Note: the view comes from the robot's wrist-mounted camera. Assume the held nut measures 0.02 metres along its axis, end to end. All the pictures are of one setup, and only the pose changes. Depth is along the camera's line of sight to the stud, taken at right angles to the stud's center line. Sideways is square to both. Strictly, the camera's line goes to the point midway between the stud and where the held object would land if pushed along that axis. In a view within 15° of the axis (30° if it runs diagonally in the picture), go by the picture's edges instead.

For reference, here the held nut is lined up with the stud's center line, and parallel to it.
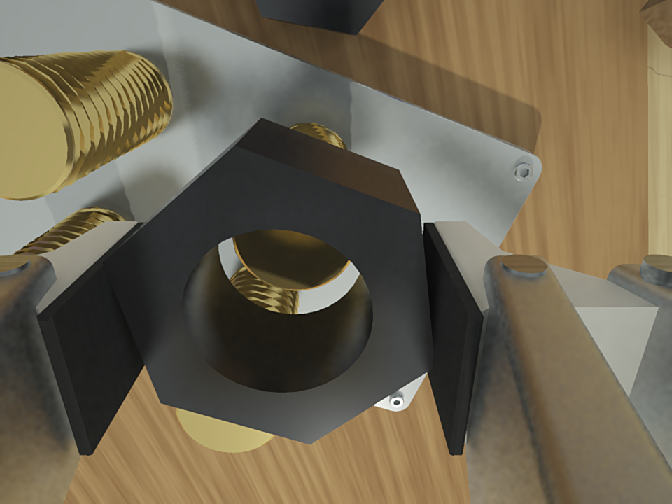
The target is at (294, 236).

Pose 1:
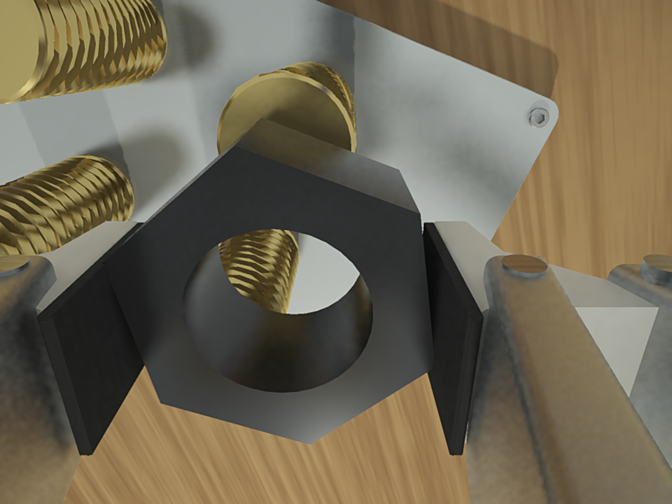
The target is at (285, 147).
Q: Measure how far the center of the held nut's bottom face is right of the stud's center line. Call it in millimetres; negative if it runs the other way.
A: 7.4
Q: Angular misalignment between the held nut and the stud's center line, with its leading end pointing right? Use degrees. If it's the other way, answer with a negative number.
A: -2
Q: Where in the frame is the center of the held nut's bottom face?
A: (291, 251)
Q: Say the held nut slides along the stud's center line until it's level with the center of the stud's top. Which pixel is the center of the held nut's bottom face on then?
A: (295, 239)

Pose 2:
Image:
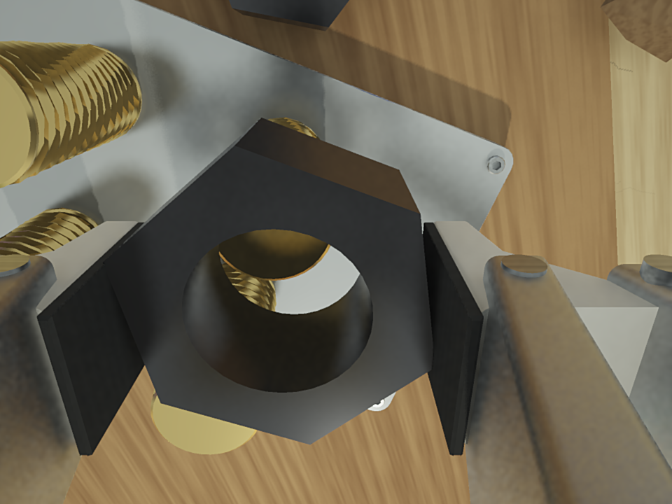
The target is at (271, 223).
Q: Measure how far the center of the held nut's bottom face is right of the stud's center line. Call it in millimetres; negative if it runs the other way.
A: 4.0
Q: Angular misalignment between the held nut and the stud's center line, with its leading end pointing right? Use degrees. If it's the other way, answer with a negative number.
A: 3
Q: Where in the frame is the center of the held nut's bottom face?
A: (291, 251)
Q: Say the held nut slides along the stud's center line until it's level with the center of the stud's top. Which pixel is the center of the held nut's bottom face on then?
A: (292, 238)

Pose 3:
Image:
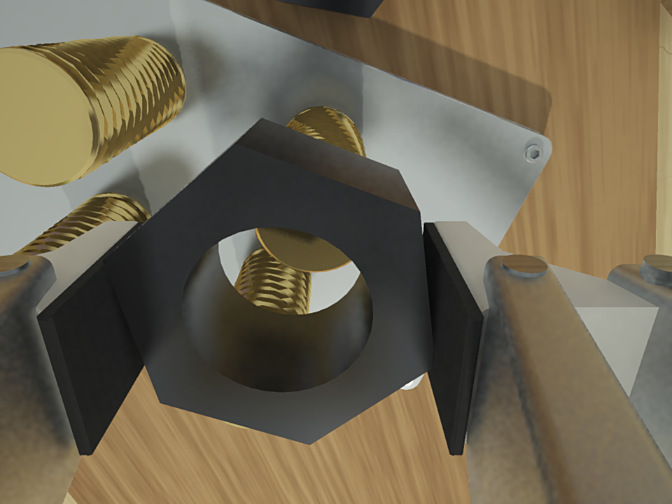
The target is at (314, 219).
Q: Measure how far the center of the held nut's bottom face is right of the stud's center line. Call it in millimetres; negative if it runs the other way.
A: -3.1
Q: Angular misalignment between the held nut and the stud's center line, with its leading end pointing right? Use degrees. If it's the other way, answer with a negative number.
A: 0
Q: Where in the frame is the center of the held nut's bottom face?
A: (291, 252)
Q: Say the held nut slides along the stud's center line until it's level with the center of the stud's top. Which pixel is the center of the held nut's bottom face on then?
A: (296, 228)

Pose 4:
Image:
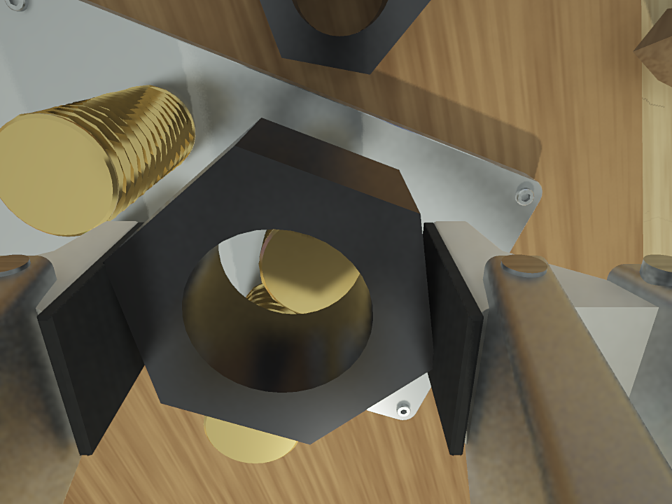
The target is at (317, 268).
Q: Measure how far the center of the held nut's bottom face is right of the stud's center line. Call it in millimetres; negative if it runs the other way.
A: -4.9
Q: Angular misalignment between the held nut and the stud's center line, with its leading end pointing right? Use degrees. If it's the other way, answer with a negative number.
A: 0
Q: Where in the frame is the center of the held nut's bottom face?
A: (291, 251)
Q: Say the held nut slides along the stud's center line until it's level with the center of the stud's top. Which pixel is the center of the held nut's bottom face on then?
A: (296, 226)

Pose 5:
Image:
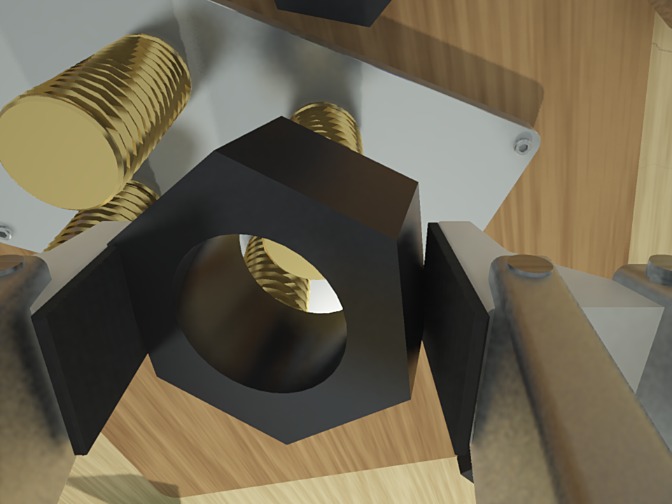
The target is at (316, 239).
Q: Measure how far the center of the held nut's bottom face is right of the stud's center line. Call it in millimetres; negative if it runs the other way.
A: -1.6
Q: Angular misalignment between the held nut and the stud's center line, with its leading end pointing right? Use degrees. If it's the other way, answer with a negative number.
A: 16
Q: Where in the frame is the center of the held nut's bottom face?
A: (306, 251)
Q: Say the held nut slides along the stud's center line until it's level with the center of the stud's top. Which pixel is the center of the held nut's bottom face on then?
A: (311, 198)

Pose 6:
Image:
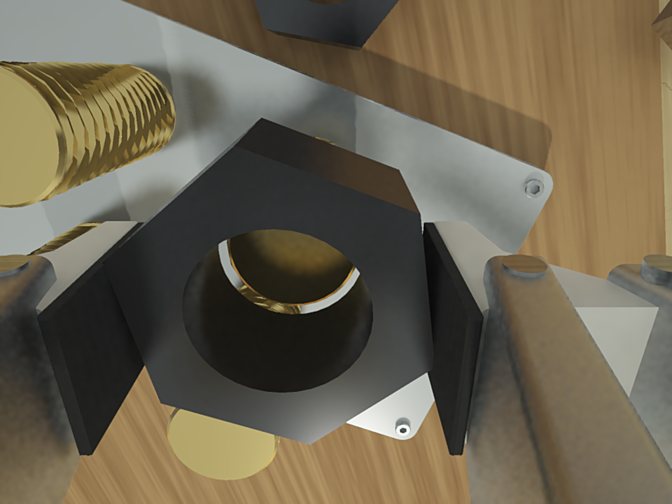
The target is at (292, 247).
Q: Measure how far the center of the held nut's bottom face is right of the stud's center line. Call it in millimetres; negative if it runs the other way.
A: 0.0
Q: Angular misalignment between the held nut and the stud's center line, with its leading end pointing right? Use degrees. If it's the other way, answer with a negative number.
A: -2
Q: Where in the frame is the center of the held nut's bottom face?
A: (291, 251)
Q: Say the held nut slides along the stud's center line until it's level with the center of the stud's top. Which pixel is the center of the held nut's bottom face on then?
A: (293, 247)

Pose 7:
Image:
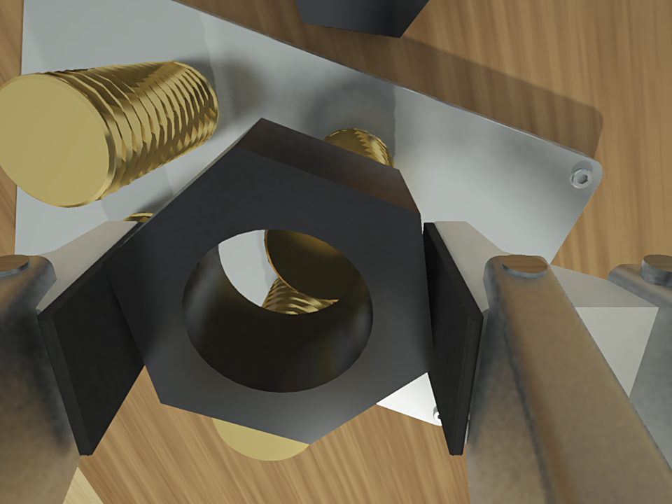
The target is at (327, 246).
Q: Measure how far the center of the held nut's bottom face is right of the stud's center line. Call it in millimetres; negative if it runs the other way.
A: -5.3
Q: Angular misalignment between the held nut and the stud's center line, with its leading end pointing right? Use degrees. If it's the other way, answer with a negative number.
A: -6
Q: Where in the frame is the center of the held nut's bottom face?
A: (291, 251)
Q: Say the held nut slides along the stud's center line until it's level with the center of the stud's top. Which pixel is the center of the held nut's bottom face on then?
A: (297, 240)
